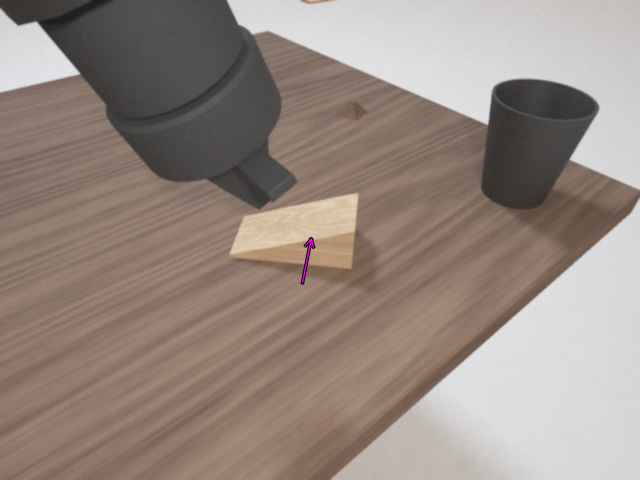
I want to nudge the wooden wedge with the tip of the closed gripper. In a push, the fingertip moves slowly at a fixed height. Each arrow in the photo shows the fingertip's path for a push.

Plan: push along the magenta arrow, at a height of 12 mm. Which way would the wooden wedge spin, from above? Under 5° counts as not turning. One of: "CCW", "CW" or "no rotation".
no rotation
